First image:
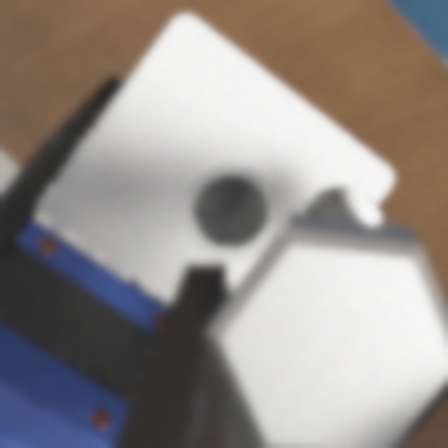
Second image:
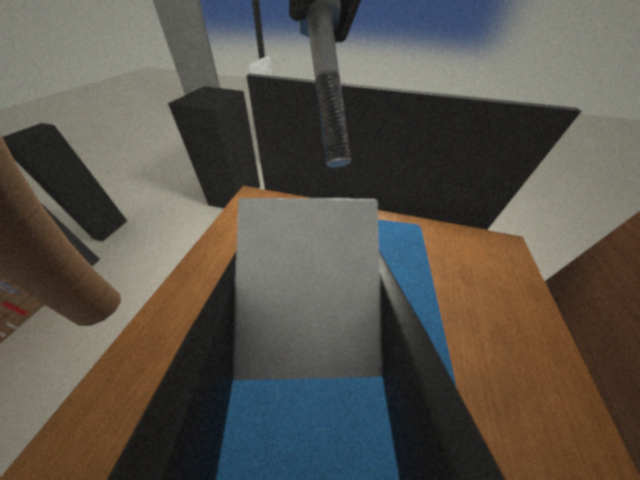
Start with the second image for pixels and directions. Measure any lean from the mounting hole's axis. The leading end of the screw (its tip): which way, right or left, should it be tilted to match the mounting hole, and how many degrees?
Left, 7°

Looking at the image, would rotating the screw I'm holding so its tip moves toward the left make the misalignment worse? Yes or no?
No

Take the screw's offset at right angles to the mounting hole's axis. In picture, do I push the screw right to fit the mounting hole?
No

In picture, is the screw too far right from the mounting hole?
Yes

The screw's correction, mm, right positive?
-10 mm

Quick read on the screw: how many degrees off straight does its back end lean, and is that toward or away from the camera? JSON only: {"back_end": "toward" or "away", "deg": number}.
{"back_end": "toward", "deg": 7}

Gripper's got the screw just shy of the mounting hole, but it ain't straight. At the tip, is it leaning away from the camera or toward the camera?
Away

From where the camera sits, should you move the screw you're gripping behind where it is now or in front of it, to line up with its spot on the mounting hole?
In front

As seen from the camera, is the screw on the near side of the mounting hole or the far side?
far

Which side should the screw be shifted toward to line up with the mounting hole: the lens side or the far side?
the lens side
